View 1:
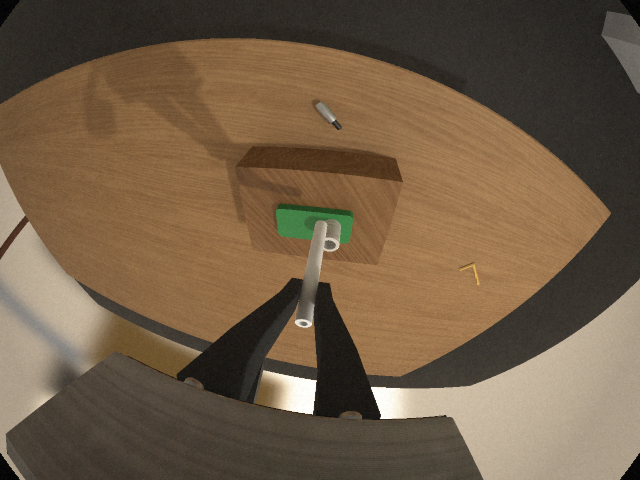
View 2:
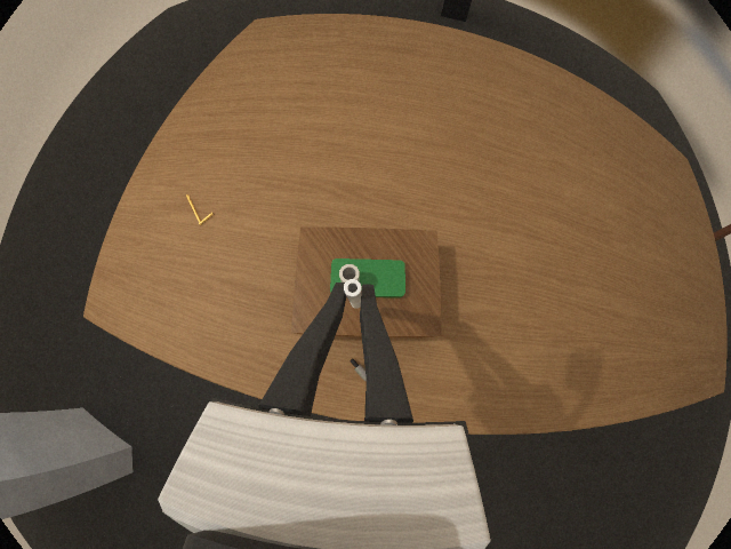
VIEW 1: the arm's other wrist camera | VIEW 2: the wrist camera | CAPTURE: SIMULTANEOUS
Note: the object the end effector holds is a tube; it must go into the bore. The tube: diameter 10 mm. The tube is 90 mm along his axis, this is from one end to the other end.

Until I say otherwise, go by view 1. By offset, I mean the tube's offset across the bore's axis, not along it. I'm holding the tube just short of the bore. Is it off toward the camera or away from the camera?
It's off toward the camera.
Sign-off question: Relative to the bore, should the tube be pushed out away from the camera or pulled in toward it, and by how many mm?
Out away from the camera, 27.5 mm
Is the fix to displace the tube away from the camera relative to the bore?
Yes
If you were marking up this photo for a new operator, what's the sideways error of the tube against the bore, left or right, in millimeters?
Left, 9.4 mm
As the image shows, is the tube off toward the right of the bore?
No
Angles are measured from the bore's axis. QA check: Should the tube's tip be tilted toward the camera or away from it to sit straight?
The tip should be tilted 4° toward the camera.
